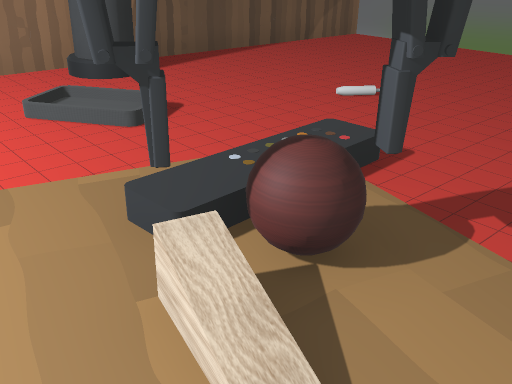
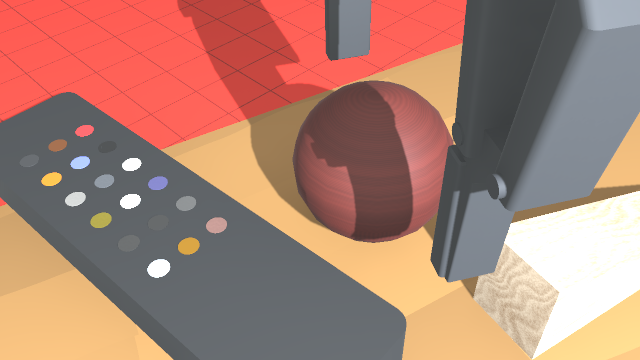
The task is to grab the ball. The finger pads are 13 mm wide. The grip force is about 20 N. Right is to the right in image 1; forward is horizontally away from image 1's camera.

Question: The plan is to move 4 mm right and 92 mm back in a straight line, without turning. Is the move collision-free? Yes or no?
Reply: Yes
